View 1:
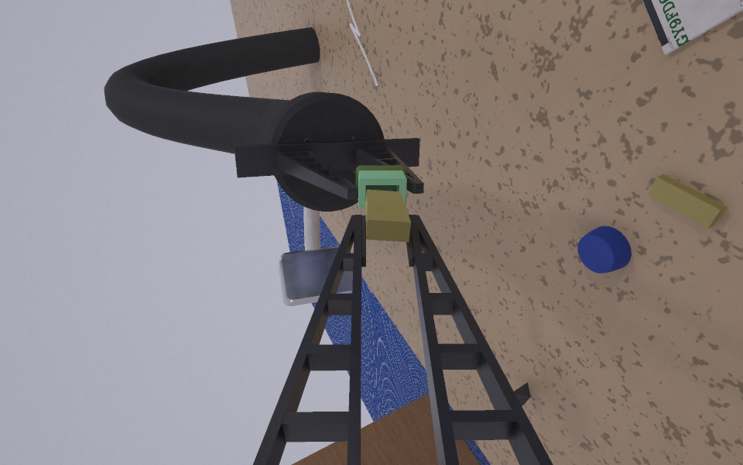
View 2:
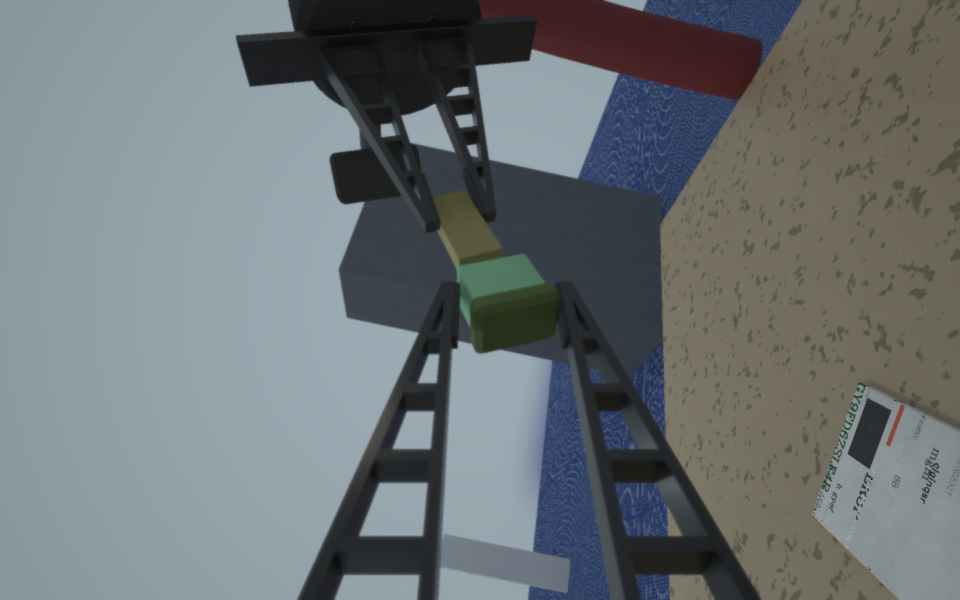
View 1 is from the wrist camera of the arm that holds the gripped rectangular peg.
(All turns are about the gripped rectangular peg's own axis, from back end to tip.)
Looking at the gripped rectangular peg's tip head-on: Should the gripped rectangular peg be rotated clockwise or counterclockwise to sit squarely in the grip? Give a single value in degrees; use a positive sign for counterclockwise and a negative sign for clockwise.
-4
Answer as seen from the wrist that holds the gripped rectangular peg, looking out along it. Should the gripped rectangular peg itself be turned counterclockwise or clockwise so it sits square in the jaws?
Counterclockwise
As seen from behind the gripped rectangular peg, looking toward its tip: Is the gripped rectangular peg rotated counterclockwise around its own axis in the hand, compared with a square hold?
No
